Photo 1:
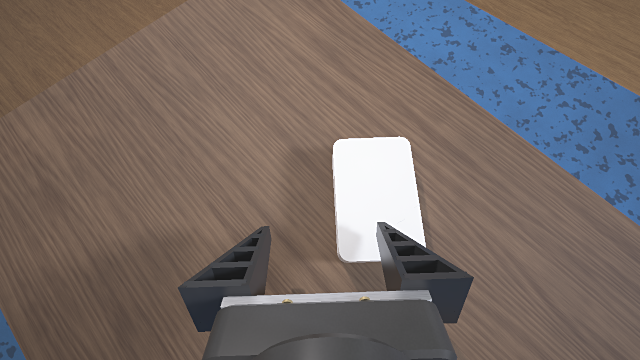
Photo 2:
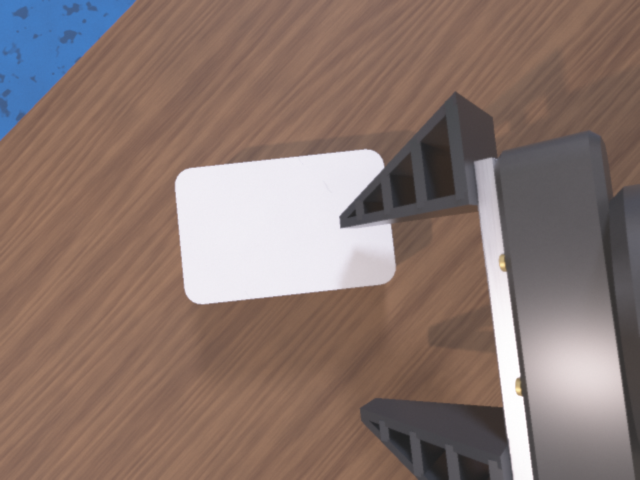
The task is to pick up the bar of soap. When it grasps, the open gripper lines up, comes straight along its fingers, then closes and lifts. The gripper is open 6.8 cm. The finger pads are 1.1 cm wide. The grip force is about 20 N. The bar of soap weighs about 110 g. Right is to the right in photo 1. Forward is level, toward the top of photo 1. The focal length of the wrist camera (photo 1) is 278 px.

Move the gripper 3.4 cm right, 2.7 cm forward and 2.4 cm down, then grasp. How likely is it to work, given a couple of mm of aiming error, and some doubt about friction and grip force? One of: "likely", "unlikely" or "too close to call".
too close to call
